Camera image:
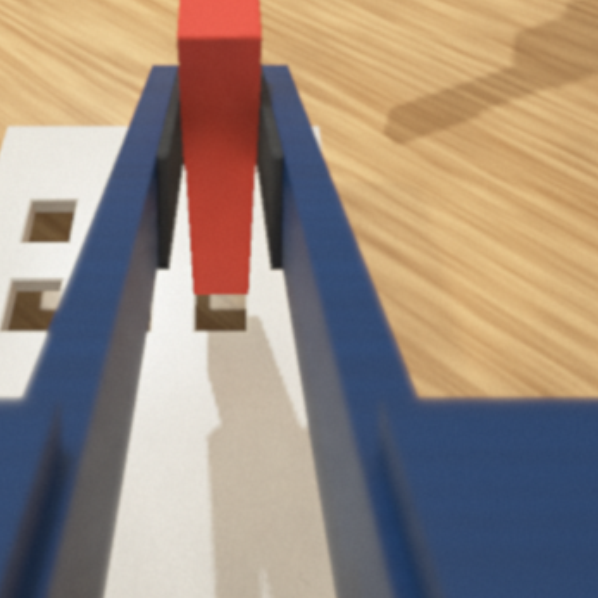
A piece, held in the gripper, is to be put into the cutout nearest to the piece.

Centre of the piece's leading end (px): (220, 268)
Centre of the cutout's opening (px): (220, 304)
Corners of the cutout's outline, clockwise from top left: (195, 279), (246, 279), (247, 330), (194, 330)
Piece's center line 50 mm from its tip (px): (220, 114)
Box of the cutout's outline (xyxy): [194, 279, 247, 330]
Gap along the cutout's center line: 16.5 mm
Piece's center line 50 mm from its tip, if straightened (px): (221, 114)
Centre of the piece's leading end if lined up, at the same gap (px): (221, 268)
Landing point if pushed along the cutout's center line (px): (220, 304)
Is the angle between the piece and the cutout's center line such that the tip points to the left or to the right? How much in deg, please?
0°
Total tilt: 0°
